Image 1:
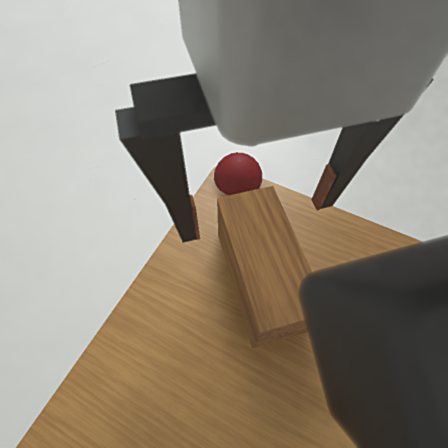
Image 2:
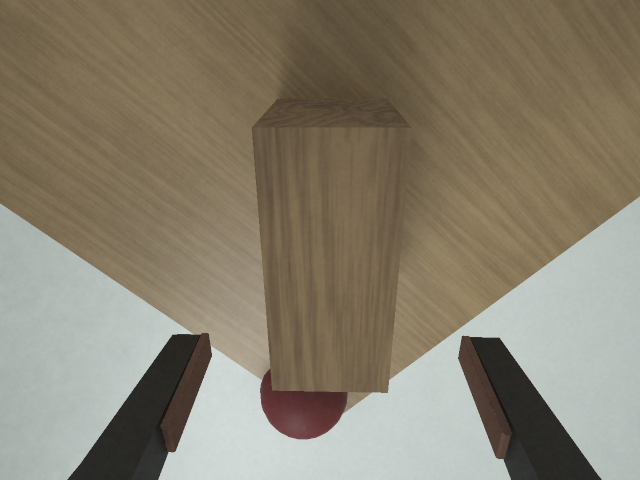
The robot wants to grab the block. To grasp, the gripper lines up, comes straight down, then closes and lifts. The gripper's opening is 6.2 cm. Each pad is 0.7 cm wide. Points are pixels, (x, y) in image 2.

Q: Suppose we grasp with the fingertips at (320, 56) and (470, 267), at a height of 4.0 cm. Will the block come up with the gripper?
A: No.
